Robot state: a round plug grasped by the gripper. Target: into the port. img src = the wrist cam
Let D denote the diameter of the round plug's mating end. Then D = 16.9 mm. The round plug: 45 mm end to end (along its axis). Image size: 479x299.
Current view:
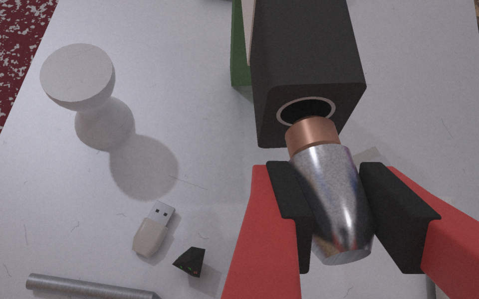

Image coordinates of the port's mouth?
[305, 112]
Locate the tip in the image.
[307, 126]
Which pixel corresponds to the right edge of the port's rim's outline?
[331, 108]
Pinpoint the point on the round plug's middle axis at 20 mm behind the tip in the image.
[323, 178]
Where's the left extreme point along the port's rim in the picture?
[280, 116]
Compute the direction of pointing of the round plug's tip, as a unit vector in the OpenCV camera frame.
[-0.15, -0.84, 0.52]
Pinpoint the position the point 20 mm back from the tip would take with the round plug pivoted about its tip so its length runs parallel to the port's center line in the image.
[316, 181]
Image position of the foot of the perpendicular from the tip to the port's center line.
[307, 126]
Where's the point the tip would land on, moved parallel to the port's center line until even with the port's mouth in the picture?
[305, 112]
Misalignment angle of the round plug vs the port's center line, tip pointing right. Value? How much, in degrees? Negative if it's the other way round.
-6
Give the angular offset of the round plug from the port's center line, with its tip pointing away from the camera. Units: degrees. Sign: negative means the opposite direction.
6
